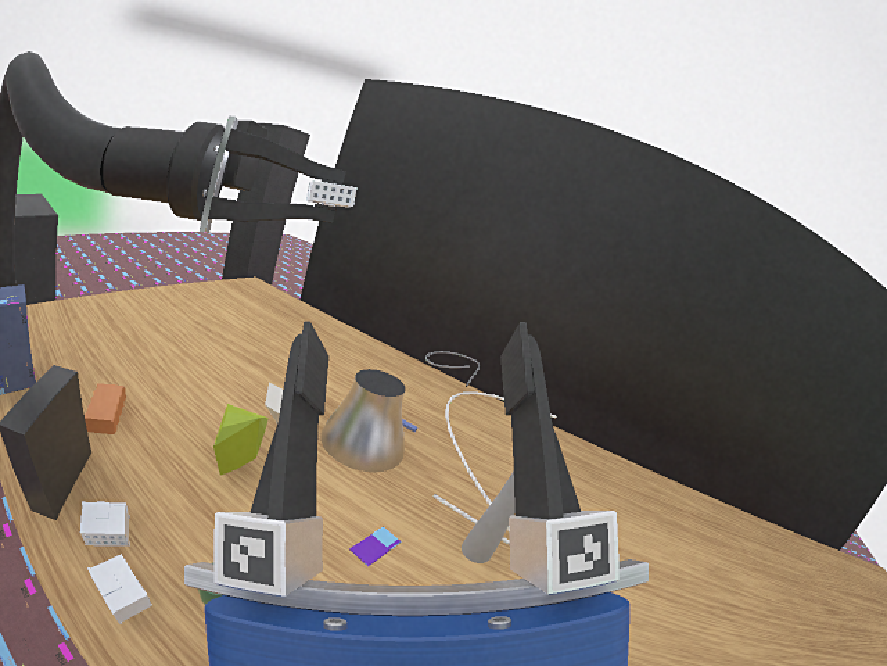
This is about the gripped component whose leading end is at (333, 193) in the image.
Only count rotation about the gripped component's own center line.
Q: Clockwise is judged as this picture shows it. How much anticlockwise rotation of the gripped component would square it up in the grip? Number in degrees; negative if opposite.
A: -4.5
